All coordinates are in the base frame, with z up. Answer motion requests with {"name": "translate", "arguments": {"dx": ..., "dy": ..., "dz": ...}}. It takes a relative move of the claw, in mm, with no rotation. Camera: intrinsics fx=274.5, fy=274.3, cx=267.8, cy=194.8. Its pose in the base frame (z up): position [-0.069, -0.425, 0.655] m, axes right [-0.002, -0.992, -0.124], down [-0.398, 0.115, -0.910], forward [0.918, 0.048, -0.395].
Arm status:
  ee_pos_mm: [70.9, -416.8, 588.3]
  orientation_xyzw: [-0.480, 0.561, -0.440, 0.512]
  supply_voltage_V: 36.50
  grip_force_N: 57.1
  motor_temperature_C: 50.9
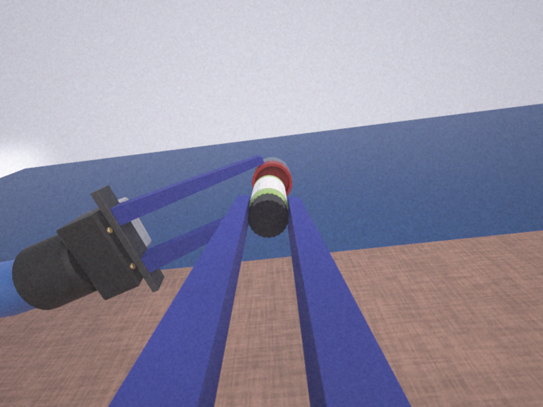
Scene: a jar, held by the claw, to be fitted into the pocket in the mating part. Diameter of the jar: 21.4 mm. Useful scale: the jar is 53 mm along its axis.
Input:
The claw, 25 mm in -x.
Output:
{"name": "translate", "arguments": {"dx": -25.0, "dy": 0.0, "dz": 0.0}}

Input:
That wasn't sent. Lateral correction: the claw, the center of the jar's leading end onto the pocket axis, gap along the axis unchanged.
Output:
{"name": "translate", "arguments": {"dx": -0.4, "dy": -1.7, "dz": -3.4}}
